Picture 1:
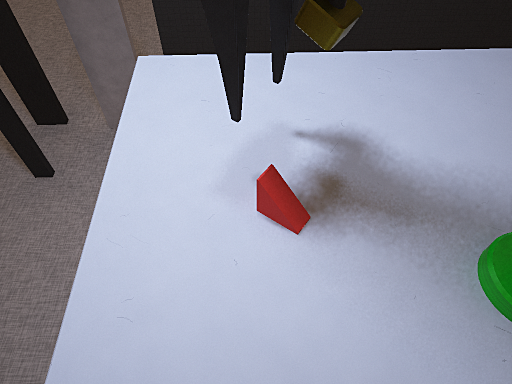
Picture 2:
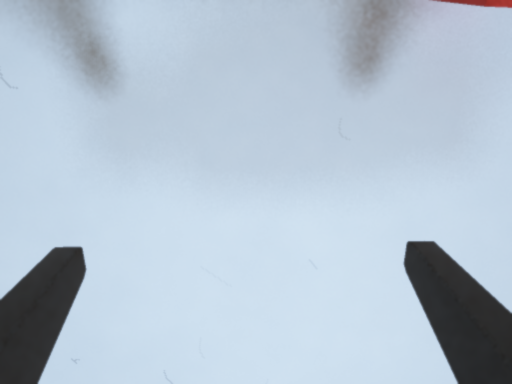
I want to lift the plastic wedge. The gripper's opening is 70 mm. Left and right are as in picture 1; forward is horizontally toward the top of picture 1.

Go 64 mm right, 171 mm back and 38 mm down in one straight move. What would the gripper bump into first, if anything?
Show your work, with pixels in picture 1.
Path of the gripper's tip: (257, 100) to (336, 272)
Height above the table: 67 mm to 29 mm
Nothing is in the way.
Answer: Nothing
